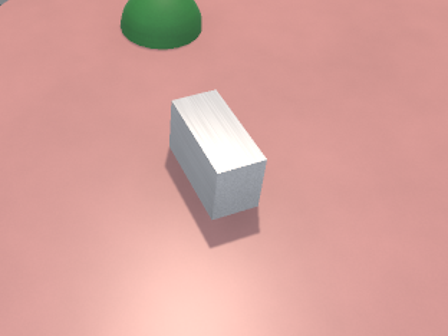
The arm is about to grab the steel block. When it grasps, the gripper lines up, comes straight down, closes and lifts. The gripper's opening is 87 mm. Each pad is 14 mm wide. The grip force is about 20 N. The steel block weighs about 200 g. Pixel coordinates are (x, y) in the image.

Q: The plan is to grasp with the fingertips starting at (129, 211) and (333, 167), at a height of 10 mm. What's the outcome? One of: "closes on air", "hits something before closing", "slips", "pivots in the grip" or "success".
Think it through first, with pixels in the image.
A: Way in: clear.
The fingers overlap it by 17 mm from their tips.
Width at the pads: 21 mm
Once gripped, the pads press on it head-on.
Weight: about 200 g
Center of mass: (214, 152), 19 mm horizontally from the middle of where it's gripped
The pads can hold that.
Answer: success
